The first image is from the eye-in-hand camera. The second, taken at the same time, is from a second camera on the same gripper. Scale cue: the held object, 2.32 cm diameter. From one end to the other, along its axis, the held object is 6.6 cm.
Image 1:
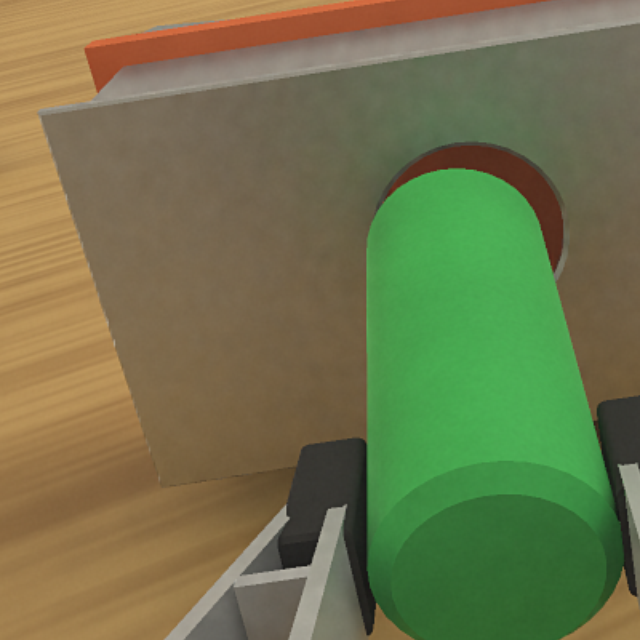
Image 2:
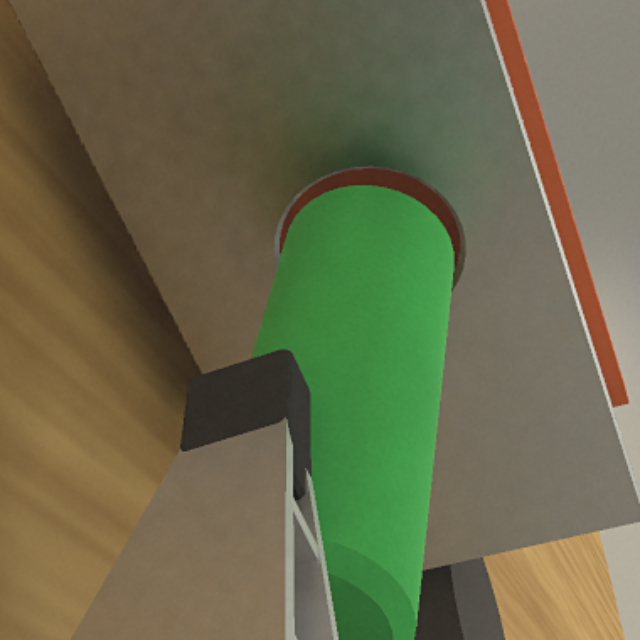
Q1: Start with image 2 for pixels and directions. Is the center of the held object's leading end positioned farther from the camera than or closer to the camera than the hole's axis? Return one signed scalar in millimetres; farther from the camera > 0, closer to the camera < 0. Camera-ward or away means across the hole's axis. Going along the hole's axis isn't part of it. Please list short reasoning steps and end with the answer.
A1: Image 2: leading end at (370, 249), hole at (369, 251)
Image 1: leading end at (454, 244), hole at (471, 238)
Let g be the gap along the axis, d the offset away from image 2's camera, and s the offset to the right in image 2
s ≈ 0.1 mm
In image 2 it looks -0.2 mm out along the axis: 0.52 g + 0.85 d = -0.2
In image 1 it looks -2.3 mm across the axis (right is positive): 0.96 d + 0.29 s = -2.3
Solving: g = 3.6 mm, d = -2.4 mm
So: -2.4

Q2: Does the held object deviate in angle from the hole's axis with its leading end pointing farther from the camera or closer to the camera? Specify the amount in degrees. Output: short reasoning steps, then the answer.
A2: If it were straight, the held object would be seen about 31° from end-on
It's seen about 35° from end-on
Its rear end leans 35 - 31 = 4° farther from the camera, so its leading end points closer to the camera
So: closer, 4 degrees
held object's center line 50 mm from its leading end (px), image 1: (485, 472)
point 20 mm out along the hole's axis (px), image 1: (476, 297)
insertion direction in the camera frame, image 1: [-0.07, -0.47, 0.88]
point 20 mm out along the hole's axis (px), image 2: (366, 333)
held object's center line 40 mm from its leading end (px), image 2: (330, 449)
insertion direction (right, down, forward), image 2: [0.06, -0.55, 0.83]
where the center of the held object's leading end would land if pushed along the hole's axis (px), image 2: (370, 236)
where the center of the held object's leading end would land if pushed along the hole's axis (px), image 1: (454, 234)

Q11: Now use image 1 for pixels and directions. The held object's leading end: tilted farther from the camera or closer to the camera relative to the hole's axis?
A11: closer
